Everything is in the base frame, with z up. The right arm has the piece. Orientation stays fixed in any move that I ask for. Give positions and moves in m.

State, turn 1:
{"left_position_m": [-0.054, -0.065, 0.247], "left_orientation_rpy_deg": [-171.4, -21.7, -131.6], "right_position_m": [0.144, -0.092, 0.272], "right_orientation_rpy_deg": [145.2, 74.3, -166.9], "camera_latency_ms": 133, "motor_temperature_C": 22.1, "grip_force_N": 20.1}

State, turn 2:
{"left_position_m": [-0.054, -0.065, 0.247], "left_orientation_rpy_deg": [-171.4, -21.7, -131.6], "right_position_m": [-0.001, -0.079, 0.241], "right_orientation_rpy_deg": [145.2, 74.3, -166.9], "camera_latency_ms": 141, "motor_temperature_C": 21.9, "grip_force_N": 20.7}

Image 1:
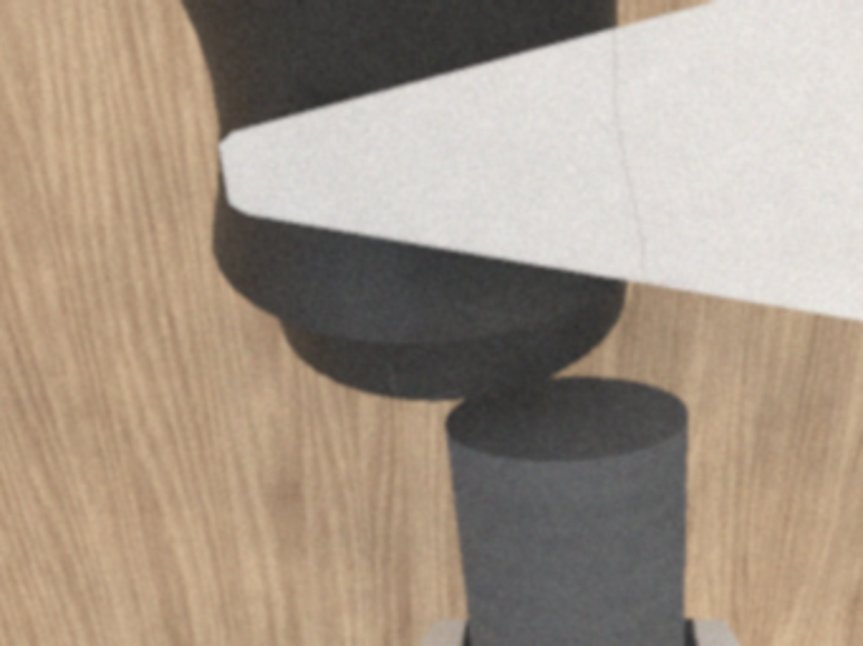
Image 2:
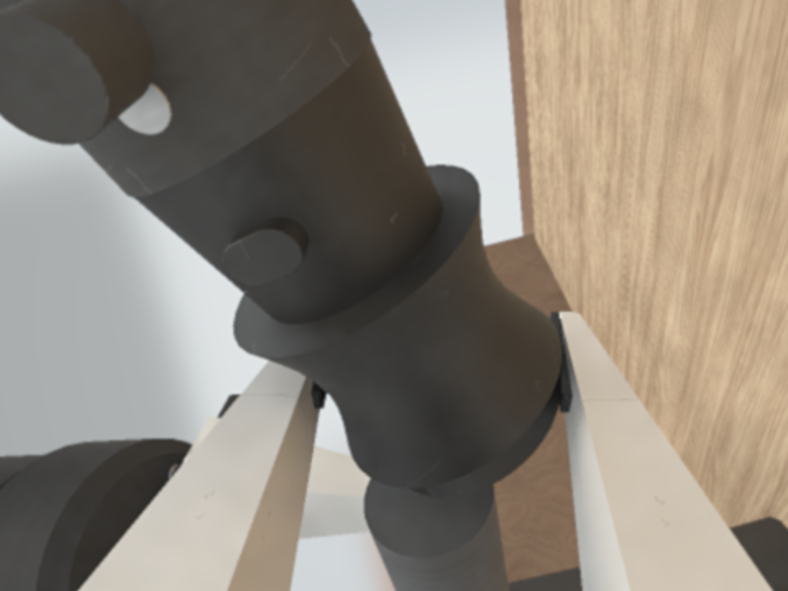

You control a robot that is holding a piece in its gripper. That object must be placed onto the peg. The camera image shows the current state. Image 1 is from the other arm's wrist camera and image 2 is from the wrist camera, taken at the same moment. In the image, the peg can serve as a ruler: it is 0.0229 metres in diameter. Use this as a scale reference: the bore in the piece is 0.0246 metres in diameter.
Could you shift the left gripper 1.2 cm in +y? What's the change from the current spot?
[0.000, 0.012, 0.000]
